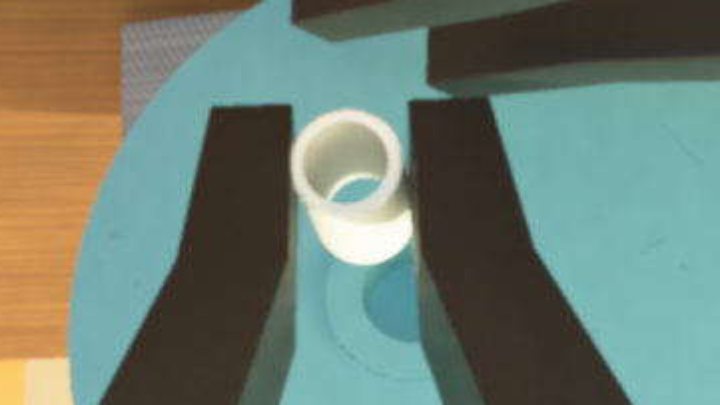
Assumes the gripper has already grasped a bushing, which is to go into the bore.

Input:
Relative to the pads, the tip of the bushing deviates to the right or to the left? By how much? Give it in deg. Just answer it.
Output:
5° right
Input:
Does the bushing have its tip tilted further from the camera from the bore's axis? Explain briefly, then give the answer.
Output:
Tip at (364, 213)
20 mm back along its center line: (348, 170)
If it were straight, that would be at (347, 153)
The difference has a component of 15.6 px nearer to the camera
At about 8.12 px/mm, that's 15.6 / 8.12 = 1.9 mm
Its tail end leans asin(1.9 / 20) = 5° that way, so its tip points further from the camera
Answer: Yes
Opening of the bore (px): (412, 292)
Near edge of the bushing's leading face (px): (377, 261)
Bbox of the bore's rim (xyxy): [361, 243, 464, 342]
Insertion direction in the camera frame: [0.12, 0.43, 0.90]
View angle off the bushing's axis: 15°
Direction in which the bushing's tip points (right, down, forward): [0.11, 0.34, 0.93]
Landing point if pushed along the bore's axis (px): (388, 293)
